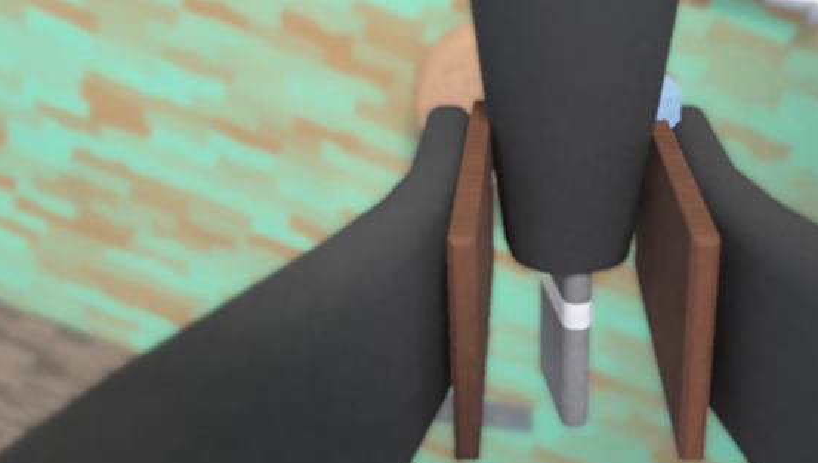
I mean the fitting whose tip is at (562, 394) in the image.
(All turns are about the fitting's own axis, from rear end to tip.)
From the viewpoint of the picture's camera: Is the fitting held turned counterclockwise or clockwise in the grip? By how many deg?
counterclockwise, 11°
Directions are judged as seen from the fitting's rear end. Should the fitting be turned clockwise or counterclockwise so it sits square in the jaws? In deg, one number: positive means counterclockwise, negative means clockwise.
-11
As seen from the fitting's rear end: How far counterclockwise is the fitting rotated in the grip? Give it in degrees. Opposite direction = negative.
+11
